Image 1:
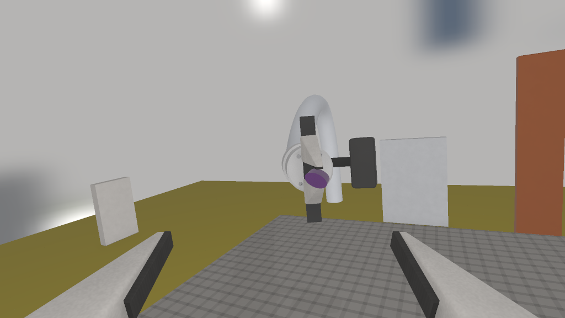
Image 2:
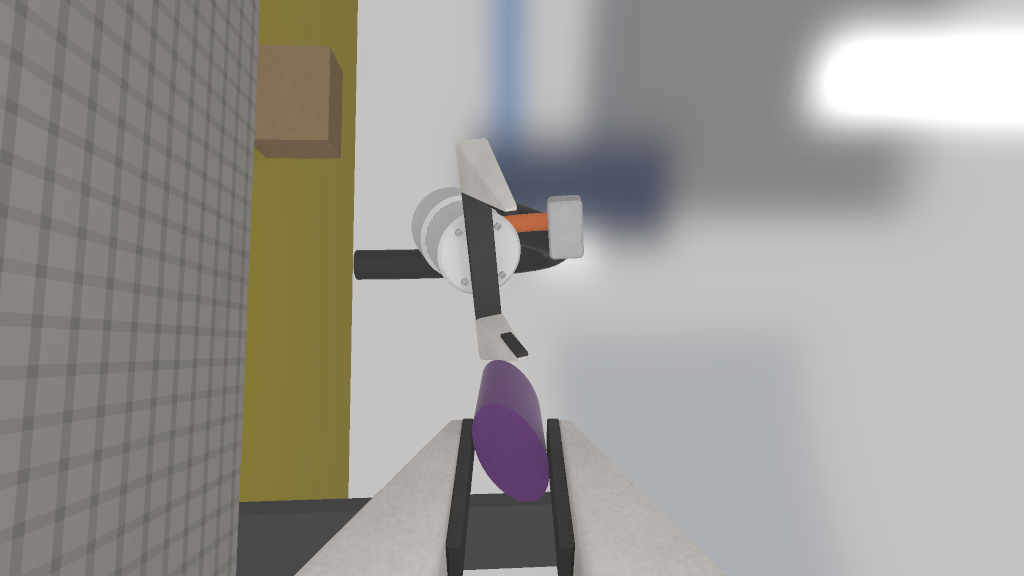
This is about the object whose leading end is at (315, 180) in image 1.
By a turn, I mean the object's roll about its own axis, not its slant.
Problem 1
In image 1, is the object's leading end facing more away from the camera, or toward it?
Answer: toward
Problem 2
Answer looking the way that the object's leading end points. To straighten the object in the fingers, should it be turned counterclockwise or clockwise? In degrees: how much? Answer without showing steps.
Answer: clockwise, 28.2 degrees
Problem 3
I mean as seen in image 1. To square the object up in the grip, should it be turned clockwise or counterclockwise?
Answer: counterclockwise
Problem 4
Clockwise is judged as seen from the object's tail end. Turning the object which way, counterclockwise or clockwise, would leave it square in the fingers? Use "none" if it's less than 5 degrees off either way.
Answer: clockwise
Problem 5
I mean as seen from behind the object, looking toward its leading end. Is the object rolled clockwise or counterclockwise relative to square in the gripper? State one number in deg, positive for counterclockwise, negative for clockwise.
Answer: 28.2
